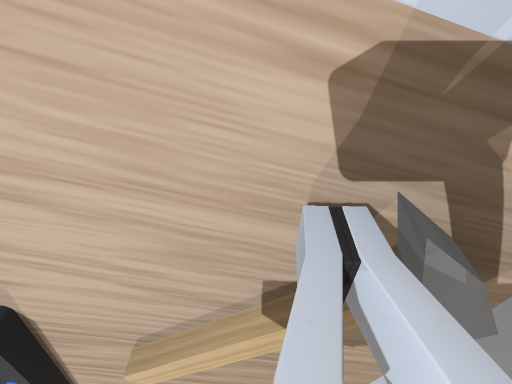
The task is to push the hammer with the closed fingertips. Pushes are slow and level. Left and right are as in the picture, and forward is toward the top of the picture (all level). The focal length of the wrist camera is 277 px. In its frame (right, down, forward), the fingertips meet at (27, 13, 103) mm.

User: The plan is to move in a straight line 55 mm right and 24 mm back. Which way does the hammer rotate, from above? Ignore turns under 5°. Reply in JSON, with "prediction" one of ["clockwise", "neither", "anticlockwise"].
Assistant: {"prediction": "clockwise"}
